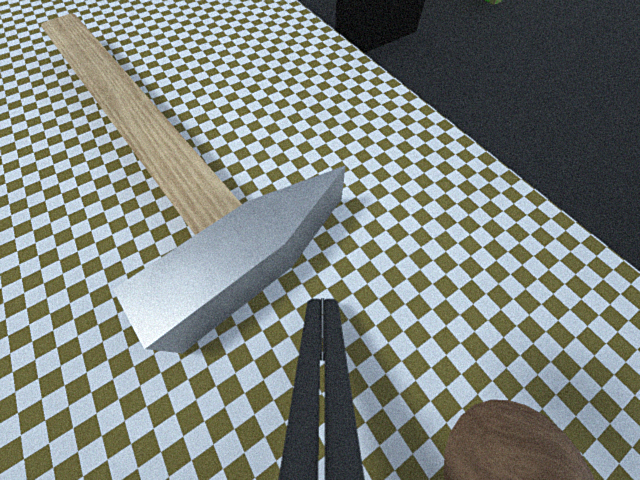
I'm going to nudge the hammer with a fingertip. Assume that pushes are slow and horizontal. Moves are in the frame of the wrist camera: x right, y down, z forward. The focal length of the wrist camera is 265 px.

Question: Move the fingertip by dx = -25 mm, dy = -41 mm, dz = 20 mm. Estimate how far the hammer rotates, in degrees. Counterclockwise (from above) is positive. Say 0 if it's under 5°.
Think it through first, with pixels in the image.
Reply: The push goes from [322, 301] to [276, 215].
In the image, it goes mostly up.
The center of mass is at [220, 233]. Projected to the push's height, it's at [223, 236].
The push's line passes right of the center of mass.
Pushing up, right of the center of mass, turns it counterclockwise.
Answer: 24

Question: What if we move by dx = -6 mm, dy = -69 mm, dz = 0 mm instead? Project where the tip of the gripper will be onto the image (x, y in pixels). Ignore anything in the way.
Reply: [310, 150]

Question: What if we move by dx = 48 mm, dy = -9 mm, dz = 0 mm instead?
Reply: [428, 282]

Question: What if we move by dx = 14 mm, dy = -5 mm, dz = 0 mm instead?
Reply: [353, 290]

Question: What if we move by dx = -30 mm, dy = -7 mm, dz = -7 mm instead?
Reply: [253, 288]

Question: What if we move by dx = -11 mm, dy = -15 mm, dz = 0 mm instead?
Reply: [297, 269]
